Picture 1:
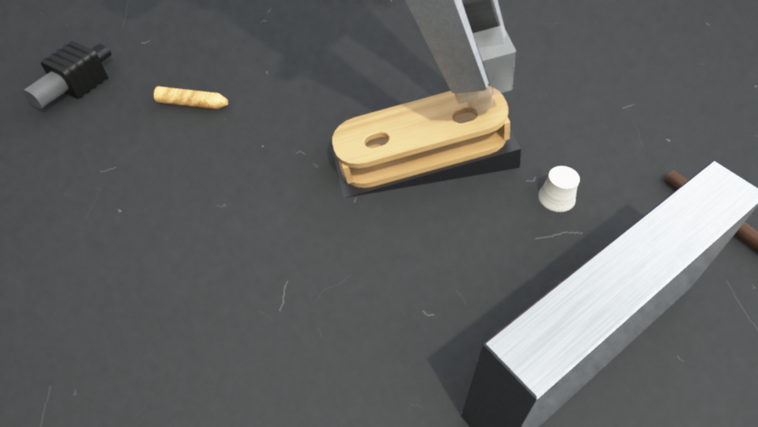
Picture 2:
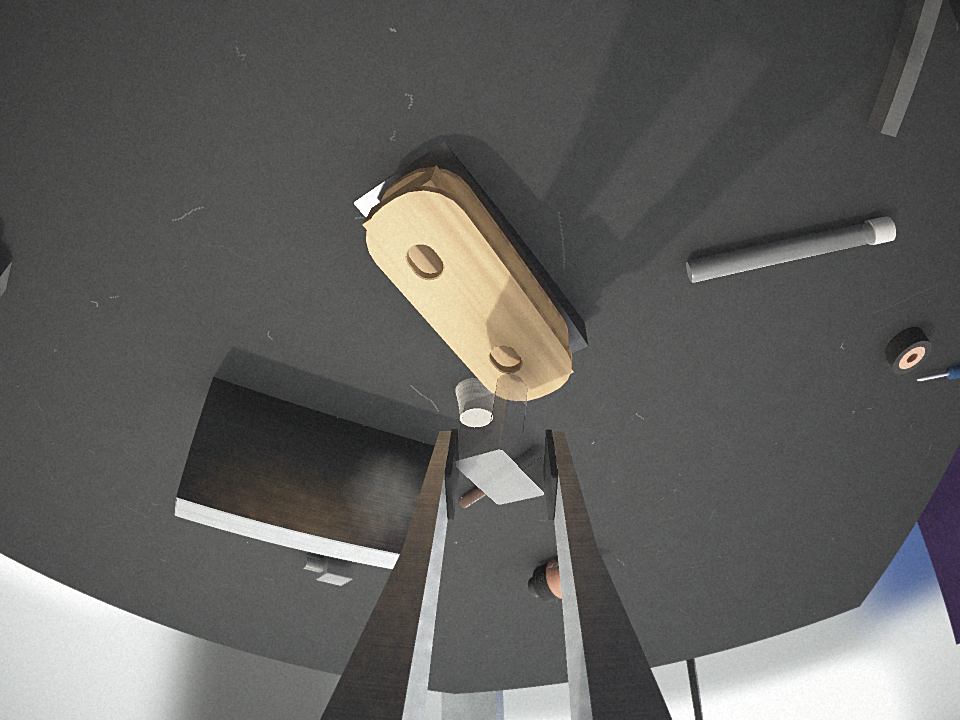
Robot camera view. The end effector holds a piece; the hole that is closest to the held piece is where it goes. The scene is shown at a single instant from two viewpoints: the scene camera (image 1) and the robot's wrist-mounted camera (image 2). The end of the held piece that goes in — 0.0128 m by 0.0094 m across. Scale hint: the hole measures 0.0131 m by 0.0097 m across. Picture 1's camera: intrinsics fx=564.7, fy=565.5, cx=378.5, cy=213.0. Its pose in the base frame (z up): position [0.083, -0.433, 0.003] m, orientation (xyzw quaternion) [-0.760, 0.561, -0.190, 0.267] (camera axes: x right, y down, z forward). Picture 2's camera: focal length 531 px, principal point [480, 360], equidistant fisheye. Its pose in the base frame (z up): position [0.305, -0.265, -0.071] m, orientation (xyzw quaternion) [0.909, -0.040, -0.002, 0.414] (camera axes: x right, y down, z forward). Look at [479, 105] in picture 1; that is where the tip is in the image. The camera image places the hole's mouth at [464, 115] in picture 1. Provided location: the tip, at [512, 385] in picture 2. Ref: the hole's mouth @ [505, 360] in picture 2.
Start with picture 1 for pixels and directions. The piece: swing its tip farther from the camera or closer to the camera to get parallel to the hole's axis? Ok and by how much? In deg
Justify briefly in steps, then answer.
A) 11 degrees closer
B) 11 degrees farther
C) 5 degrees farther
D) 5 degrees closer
If it were straight, the piece would be seen about 46° from end-on
It's seen about 41° from end-on
Its rear end leans 46 - 41 = 5° closer to the camera, so its tip points farther from the camera
Final answer: D
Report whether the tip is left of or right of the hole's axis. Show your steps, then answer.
Tip at [479, 105], hole at [464, 115]
Gap along the axis ≈ 5.3 mm
Pushed straight in, it lands at [479, 113]
Its miss has a component of 15.2 px right
Scale that way ≈ 1.96 px/mm
Offset = 15.2 / 1.96 = 7.8 mm
Final answer: right
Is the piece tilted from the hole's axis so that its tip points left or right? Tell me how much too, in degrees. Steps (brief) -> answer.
Tip at [479, 105]
30 mm back along its center line: [480, 62]
If it were straight, that would be at [478, 58]
The difference has a component of 1.8 px right
At about 2.19 px/mm, that's 1.8 / 2.19 = 0.8 mm
Its rear end leans asin(0.8 / 30) = 2° that way, so its tip points left
Final answer: 2 degrees left
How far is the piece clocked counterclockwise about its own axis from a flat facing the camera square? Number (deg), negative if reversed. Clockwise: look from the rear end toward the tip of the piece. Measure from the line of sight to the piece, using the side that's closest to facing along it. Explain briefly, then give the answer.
Across its tip, its midline runs from [468, 108] to [491, 102]
Square to the camera, that would run from [467, 105] to [491, 105]
So it's rolled about 18° counterclockwise
Final answer: 18
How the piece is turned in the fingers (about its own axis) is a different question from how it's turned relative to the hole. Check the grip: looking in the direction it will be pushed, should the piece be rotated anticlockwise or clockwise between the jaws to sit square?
It should be rotated clockwise between the jaws.
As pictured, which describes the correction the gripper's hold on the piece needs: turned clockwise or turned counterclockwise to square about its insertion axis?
It needs to be turned clockwise.
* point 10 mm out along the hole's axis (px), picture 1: [464, 100]
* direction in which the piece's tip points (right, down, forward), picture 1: [0.14, 0.51, 0.85]
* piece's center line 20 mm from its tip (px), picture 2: [506, 429]
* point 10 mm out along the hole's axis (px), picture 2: [504, 379]
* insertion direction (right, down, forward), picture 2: [0.06, -0.66, 0.75]
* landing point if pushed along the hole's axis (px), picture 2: [512, 375]
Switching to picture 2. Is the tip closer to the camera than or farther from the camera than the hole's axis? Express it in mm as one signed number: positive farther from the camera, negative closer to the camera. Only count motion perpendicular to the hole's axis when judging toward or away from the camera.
7.3
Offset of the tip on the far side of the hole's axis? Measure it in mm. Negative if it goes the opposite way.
7.3
